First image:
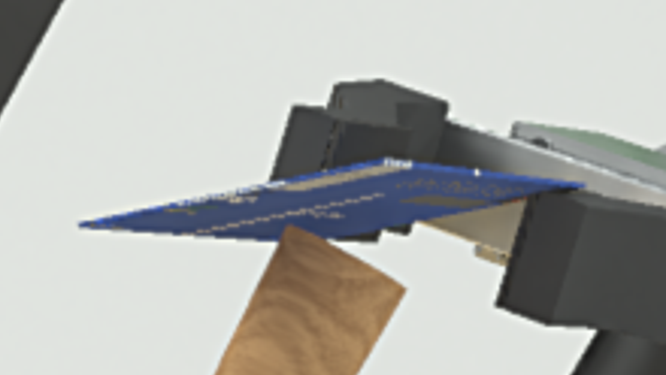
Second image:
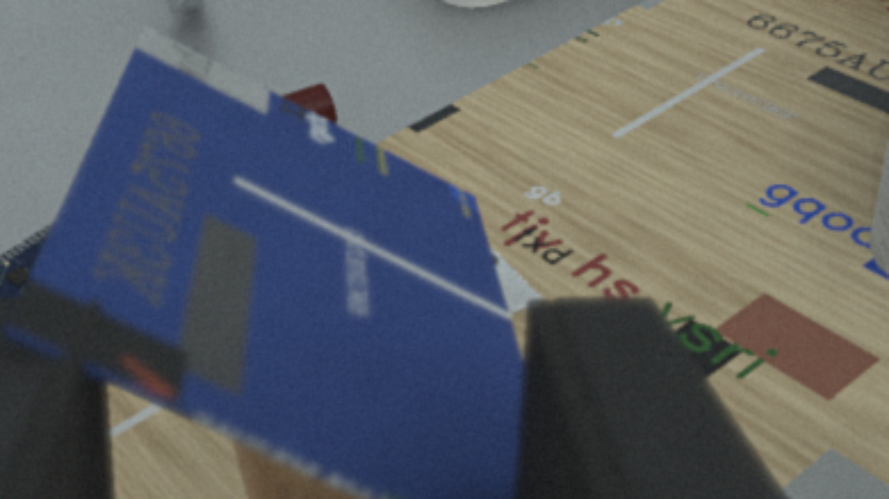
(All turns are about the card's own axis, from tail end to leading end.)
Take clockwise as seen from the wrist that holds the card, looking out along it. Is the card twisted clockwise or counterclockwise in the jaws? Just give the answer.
Clockwise
